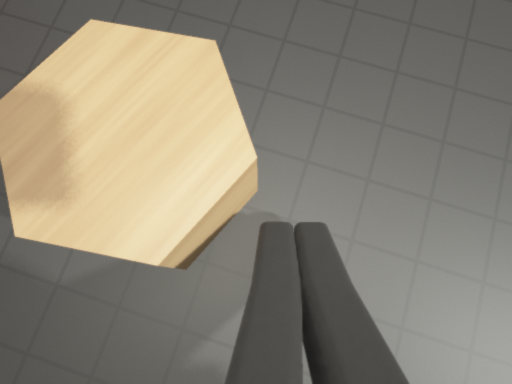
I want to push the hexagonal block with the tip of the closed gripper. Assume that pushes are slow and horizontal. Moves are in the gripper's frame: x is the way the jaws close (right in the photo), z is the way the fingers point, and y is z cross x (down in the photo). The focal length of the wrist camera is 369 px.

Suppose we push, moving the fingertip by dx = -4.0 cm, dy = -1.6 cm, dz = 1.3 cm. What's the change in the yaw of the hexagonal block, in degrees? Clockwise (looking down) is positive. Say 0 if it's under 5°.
0
